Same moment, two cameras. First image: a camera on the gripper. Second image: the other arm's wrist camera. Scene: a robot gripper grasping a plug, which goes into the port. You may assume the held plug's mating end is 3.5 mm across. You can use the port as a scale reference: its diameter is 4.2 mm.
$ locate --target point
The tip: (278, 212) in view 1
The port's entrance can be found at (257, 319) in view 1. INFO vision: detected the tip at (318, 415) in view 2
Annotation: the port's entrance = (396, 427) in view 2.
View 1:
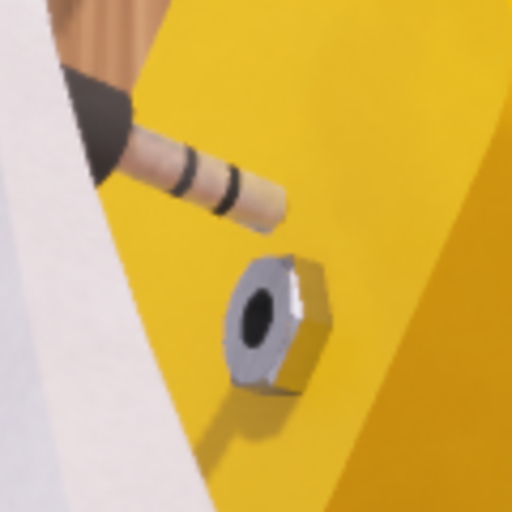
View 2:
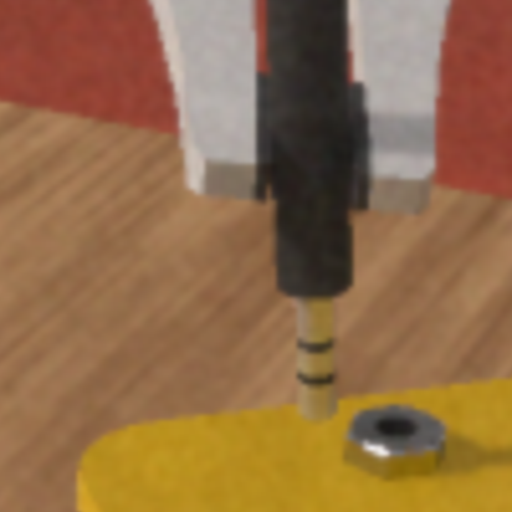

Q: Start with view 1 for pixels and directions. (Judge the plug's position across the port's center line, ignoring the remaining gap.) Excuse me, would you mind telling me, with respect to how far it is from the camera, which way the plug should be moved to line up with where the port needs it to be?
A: Farther from the camera

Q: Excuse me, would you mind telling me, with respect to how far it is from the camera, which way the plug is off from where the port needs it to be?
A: Too near the camera

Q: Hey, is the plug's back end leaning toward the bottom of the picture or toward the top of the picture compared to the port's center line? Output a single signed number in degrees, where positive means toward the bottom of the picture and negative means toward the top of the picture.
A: -4.4

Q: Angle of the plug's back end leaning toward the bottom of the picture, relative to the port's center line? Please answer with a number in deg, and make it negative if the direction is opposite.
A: -4.4
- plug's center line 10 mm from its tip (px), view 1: (155, 160)
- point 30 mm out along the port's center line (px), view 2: (411, 128)
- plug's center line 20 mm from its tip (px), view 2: (312, 222)
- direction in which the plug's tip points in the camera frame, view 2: [-0.03, 0.82, 0.57]
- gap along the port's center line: 2.1 mm
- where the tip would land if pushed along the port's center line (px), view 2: (317, 435)
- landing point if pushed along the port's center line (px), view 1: (303, 221)

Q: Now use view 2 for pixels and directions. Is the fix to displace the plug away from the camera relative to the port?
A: Yes

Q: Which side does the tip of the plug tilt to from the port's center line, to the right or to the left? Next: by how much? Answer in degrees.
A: 2.9° right
